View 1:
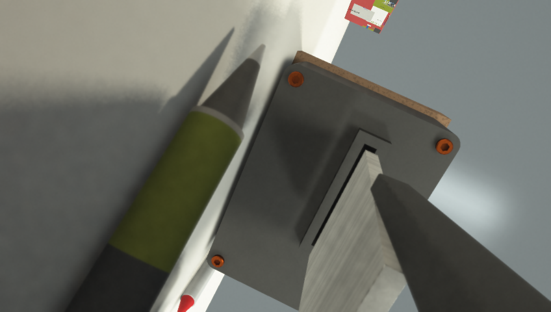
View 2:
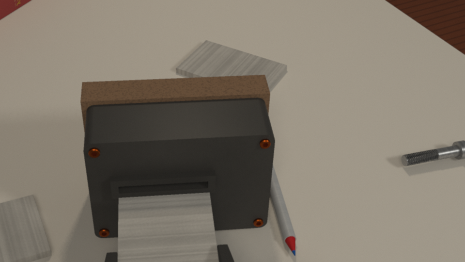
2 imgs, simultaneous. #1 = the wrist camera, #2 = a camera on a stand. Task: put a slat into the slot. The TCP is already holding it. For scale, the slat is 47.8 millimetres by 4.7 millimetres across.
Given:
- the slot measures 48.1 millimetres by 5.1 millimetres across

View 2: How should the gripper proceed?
It's lined up and straight, so slide it straight in.
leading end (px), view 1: [341, 208]
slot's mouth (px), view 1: [342, 199]
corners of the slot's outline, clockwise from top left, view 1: [364, 143], [377, 149], [322, 250], [311, 244]
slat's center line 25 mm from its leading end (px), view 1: [340, 240]
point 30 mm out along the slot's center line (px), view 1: [340, 236]
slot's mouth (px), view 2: [163, 187]
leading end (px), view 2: [164, 198]
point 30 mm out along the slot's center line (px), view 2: [166, 228]
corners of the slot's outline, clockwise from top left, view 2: [118, 186], [208, 181], [208, 188], [118, 193]
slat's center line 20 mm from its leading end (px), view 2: [166, 226]
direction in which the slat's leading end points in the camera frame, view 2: [-0.12, -0.63, 0.77]
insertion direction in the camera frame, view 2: [-0.12, -0.63, 0.77]
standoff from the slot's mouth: 8.1 mm
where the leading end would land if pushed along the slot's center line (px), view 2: [163, 187]
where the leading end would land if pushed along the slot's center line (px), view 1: [342, 199]
